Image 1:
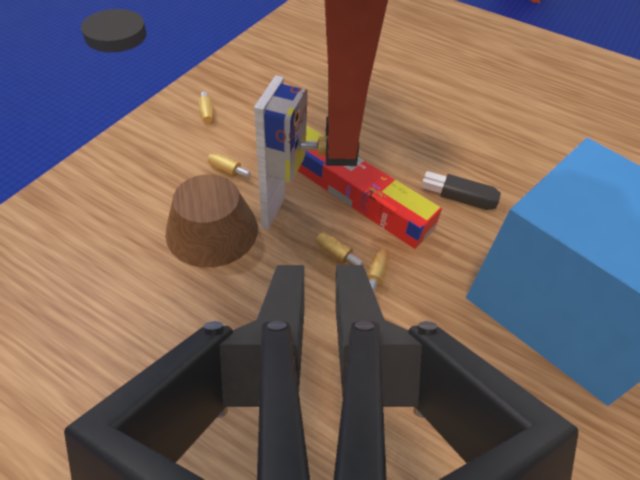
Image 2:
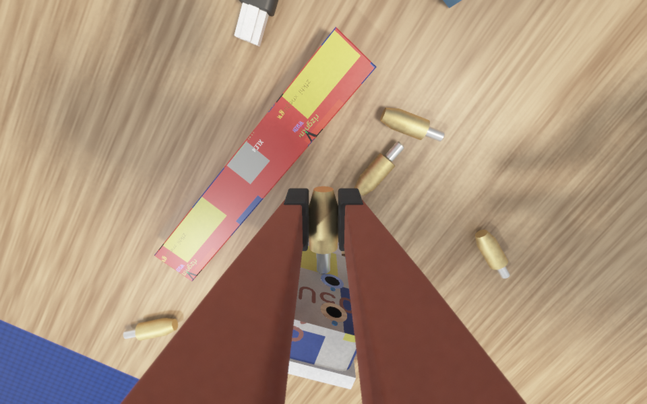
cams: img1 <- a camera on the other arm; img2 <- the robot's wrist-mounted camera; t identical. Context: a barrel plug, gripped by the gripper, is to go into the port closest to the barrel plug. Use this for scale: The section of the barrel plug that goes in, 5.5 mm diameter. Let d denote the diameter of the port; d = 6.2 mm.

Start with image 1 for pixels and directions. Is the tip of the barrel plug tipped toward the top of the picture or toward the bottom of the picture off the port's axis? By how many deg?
13° down
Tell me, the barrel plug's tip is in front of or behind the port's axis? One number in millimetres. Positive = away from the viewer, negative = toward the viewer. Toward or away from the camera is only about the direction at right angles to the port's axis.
5.6
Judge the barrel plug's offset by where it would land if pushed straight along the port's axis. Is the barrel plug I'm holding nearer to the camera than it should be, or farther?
It's farther than it should be.
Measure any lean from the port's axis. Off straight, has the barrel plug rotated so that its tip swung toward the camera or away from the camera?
Toward the camera
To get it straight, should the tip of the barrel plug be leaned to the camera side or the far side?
Lean it 13° to the far side.
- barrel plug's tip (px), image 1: (299, 145)
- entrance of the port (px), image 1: (296, 143)
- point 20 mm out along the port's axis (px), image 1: (328, 152)
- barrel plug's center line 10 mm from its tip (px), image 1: (316, 145)
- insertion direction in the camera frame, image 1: [-0.95, -0.27, 0.16]
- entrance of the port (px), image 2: (332, 281)
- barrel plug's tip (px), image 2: (323, 271)
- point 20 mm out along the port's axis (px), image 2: (349, 237)
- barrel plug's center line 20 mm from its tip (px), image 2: (323, 226)
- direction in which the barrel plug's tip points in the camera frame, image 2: [0.00, 0.94, 0.34]
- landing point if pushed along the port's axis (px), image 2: (322, 272)
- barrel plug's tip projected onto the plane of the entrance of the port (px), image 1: (298, 145)
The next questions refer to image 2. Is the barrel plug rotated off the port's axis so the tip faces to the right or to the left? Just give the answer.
right
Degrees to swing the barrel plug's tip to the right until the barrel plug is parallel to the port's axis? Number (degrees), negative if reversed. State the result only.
-18
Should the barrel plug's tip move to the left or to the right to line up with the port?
right
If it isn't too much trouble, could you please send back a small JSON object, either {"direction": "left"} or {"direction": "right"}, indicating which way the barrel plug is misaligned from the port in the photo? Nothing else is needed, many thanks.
{"direction": "left"}
